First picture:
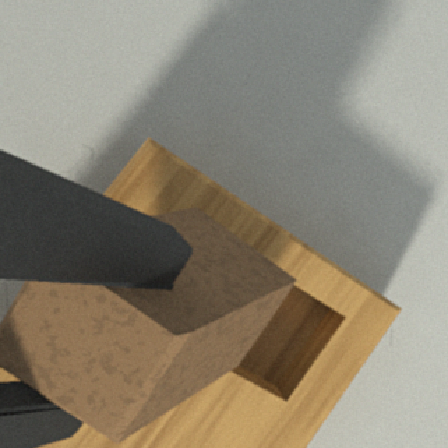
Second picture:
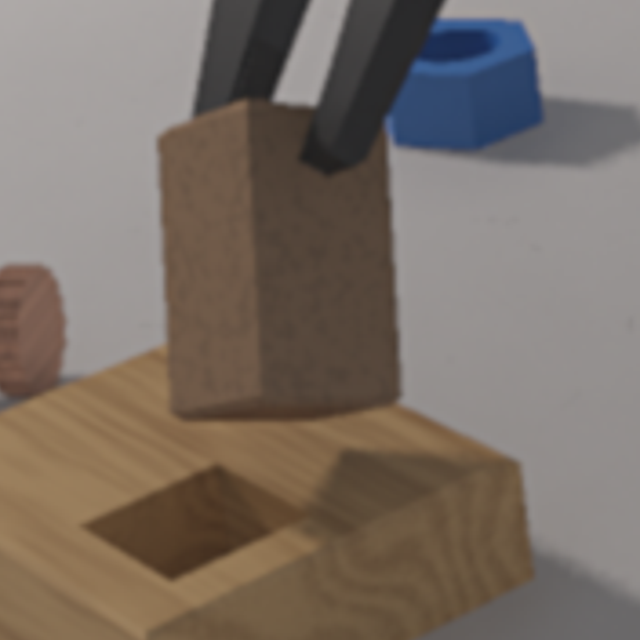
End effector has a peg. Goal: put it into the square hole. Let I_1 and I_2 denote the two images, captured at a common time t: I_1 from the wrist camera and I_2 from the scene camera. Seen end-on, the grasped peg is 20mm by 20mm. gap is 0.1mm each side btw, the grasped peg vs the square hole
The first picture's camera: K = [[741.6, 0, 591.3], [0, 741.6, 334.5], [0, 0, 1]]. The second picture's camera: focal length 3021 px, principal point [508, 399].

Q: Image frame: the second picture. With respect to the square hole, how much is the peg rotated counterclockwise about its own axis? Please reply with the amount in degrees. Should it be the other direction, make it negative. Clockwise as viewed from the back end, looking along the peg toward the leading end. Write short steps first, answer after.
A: Across its leading end, its midline runs from [222, 413] to [348, 414]
Matched to the square hole, that would run from [221, 413] to [348, 414]
So it's rolled about 1° counterclockwise
So: 1
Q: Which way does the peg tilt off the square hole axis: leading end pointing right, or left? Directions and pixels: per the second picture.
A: Left
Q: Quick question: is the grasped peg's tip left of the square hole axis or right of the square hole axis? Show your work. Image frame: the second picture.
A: Leading end at [286, 414], square hole at [194, 520]
Gap along the axis ≈ 9.8 mm
Pushed straight in, it lands at [297, 486]
Its miss has a component of 107.0 px right
Scale that way ≈ 8.37 px/mm
Offset = 107.0 / 8.37 = 12.8 mm
So: Right
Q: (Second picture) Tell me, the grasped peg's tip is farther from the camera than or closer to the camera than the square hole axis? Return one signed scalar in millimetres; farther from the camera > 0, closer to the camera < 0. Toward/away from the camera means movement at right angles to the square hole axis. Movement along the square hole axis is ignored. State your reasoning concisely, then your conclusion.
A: Leading end at [286, 414], square hole at [194, 520]
Gap along the axis ≈ 9.8 mm
Pushed straight in, it lands at [297, 486]
Its miss has a component of 17.1 px farther from the camera
Scale that way ≈ 3.92 px/mm
Offset = 17.1 / 3.92 = 4.4 mm
So: 4.4
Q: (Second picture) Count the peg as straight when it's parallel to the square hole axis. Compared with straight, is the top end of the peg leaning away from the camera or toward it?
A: Away
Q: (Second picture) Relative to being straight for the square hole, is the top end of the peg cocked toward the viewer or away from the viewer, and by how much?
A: Away from the viewer, 32°
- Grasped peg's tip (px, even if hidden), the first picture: [220, 287]
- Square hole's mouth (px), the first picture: [271, 332]
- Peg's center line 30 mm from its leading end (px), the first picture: [109, 334]
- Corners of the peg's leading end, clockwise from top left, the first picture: [202, 215], [291, 279], [238, 356], [151, 295]
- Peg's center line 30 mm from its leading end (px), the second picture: [273, 166]
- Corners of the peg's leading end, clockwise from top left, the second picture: [182, 421], [264, 405], [391, 406], [306, 422]
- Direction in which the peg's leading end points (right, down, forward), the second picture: [0.06, 0.99, -0.10]
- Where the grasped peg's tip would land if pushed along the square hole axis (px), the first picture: [216, 282]
